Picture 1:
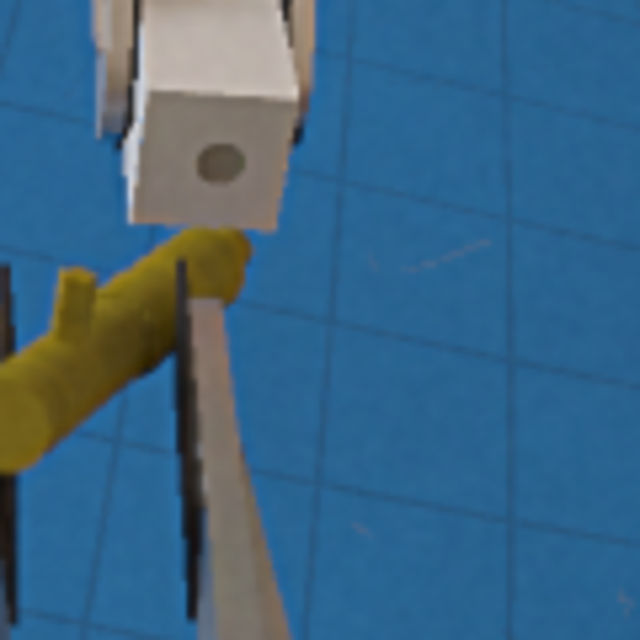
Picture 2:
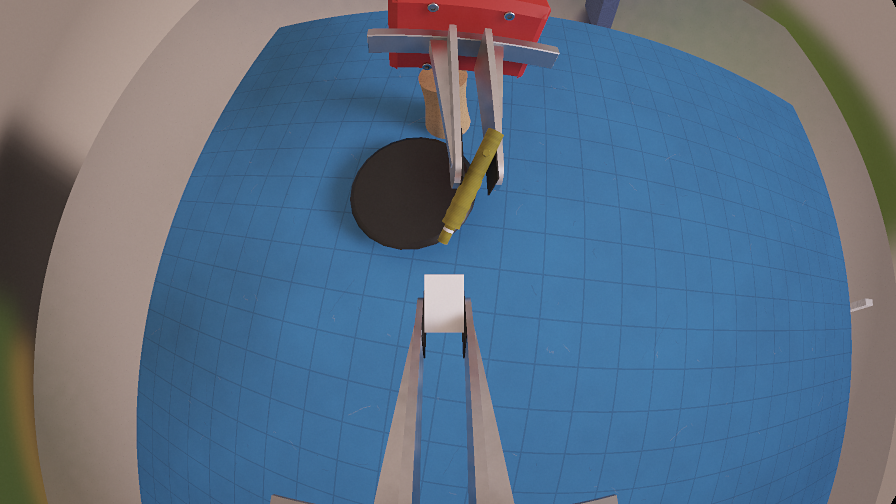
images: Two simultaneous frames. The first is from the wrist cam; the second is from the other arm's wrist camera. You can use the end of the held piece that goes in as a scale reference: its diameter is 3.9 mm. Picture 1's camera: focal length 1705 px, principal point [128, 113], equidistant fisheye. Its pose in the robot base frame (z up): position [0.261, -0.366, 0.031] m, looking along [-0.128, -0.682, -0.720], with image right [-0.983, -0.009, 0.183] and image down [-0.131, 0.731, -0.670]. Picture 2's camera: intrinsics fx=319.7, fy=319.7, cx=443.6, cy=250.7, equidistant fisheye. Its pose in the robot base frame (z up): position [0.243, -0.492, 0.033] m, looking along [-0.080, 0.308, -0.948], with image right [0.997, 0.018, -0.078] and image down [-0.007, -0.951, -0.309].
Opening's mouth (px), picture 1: [220, 163]
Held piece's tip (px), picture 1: [230, 248]
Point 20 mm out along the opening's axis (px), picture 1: [239, 312]
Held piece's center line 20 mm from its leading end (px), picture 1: [144, 315]
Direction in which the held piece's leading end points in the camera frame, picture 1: [0.36, -0.17, 0.92]
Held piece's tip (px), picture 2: [442, 242]
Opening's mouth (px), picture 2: [442, 274]
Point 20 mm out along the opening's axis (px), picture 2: [442, 219]
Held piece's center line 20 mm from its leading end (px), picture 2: [466, 192]
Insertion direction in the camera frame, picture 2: [0.00, 1.00, -0.09]
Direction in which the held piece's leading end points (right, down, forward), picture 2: [-0.42, 0.87, 0.26]
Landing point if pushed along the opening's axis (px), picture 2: [442, 274]
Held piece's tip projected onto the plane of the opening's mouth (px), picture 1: [219, 164]

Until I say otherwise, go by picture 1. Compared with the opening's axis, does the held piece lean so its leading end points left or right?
Right

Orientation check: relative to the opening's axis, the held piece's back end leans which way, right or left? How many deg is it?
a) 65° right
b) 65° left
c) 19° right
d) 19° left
d

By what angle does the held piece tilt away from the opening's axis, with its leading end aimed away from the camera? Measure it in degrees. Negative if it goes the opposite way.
27

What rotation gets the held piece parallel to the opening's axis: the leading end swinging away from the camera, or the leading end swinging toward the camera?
Toward
